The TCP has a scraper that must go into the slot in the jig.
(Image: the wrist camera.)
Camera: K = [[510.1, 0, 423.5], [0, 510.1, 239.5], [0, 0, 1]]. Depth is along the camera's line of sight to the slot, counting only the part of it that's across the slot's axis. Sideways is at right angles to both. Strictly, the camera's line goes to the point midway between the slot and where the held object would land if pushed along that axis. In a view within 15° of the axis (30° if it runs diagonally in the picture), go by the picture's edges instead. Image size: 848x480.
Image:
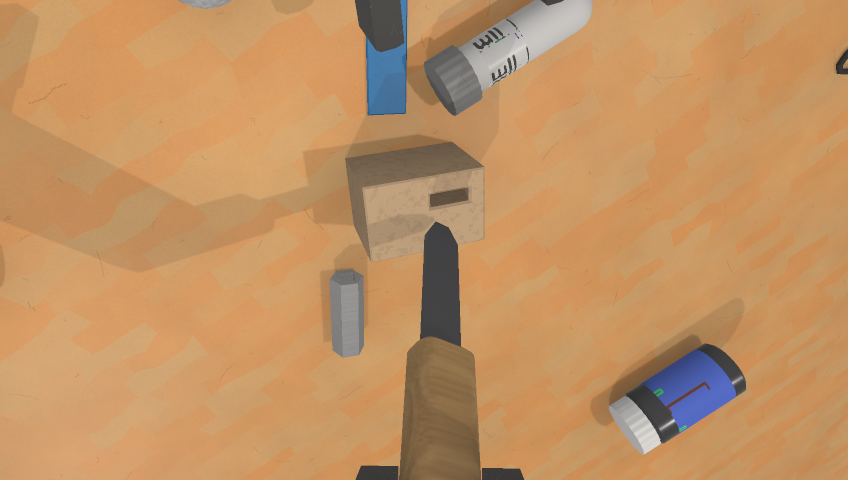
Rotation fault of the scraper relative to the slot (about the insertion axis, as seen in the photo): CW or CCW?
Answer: CW
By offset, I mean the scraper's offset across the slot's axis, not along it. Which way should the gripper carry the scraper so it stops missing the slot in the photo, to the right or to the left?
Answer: It should carry it to the right.
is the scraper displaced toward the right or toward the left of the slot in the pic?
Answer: toward the left
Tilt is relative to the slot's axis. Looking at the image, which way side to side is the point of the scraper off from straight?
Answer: Right
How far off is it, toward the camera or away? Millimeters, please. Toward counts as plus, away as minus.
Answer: -2 mm
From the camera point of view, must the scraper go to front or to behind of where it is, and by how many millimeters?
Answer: To front, 2 mm
